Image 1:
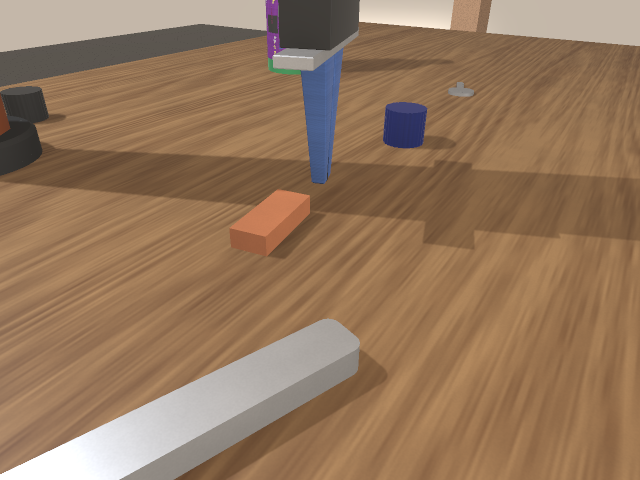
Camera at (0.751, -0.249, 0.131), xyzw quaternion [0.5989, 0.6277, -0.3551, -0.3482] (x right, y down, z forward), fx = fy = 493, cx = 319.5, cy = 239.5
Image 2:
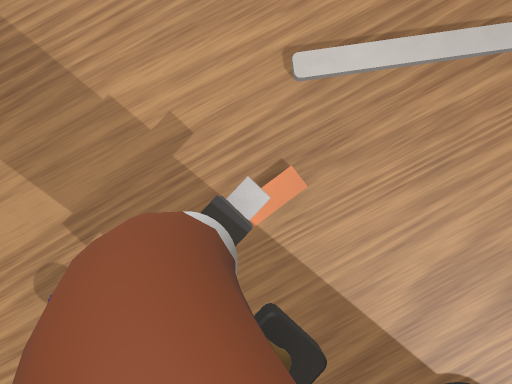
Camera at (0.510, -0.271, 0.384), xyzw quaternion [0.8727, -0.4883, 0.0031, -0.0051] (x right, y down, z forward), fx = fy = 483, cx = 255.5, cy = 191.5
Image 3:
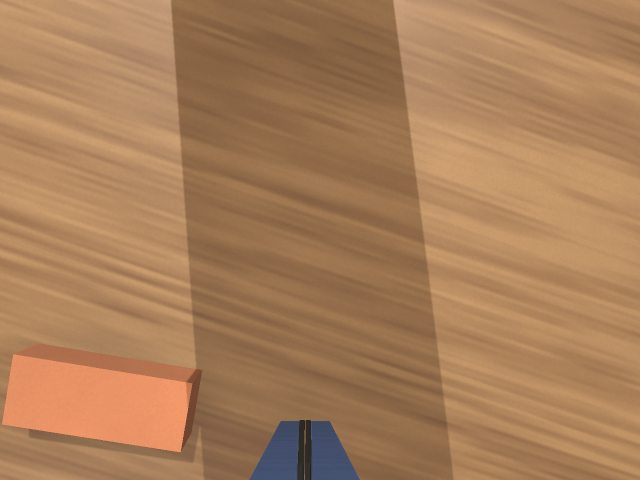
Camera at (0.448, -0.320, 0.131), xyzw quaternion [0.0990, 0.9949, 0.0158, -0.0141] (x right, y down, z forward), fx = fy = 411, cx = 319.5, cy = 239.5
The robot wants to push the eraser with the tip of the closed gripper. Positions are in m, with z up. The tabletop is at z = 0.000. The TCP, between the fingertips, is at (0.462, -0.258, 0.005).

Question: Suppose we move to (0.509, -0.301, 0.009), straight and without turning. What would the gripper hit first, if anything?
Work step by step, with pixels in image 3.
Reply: Path of the gripper's tip: (305, 432) to (118, 331)
Height above the table: 0.005 m to 0.009 m
After 0.030 m, a finger hits the eraser at (191, 383).
Answer: The eraser

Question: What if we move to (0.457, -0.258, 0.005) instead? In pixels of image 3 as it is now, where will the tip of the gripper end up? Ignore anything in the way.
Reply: (320, 429)

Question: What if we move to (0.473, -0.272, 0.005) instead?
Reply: (259, 396)

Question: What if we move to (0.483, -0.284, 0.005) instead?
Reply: (218, 366)
